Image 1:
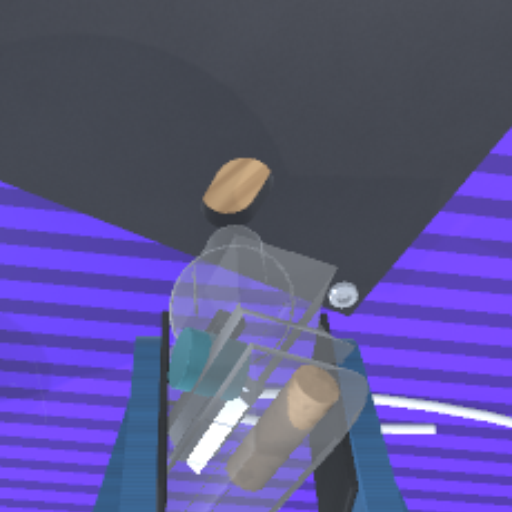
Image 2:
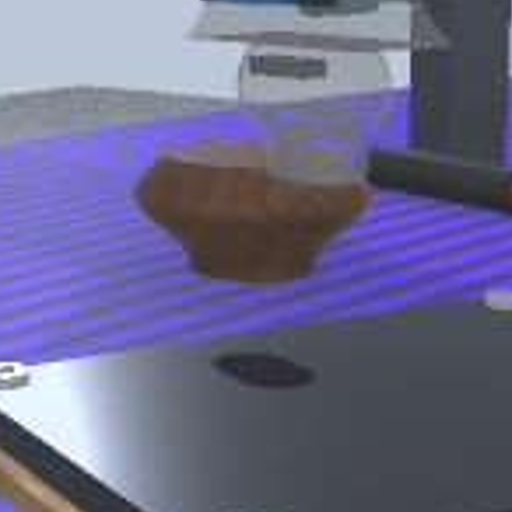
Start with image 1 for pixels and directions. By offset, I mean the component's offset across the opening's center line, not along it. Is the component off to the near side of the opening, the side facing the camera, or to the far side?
near

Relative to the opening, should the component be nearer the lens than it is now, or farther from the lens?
Farther

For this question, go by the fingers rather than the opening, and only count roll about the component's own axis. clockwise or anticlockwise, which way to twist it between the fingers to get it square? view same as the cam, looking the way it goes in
anticlockwise

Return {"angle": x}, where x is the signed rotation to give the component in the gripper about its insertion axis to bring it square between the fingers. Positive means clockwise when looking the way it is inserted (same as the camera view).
{"angle": -21}

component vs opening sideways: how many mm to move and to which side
3 mm, right

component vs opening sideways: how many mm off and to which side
3 mm, left

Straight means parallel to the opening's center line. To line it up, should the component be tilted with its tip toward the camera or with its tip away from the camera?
Tilt it 2° with its tip away from the camera.

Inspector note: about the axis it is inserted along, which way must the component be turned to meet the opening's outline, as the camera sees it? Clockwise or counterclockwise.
clockwise
